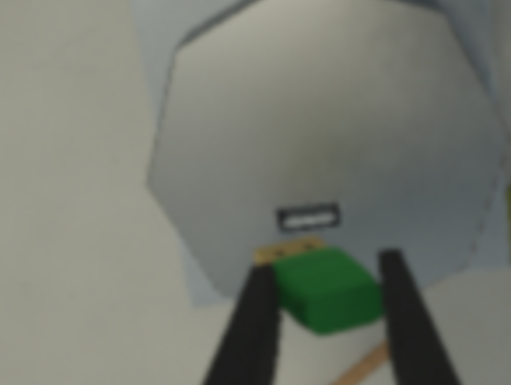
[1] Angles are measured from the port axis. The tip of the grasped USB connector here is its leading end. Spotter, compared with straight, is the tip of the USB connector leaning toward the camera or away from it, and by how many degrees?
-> Away from the camera, 6°

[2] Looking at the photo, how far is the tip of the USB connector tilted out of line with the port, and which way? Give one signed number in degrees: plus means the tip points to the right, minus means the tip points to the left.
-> -19°

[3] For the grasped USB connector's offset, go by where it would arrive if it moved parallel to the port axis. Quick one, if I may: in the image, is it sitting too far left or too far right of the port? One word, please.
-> left
